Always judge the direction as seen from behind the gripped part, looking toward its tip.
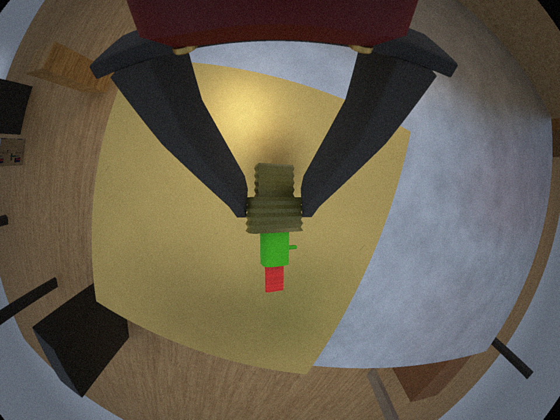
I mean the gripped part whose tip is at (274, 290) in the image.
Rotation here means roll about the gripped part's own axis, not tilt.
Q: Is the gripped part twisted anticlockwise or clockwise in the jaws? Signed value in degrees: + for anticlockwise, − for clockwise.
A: 19.9
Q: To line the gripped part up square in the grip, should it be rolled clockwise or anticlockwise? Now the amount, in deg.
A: 19.9 degrees clockwise
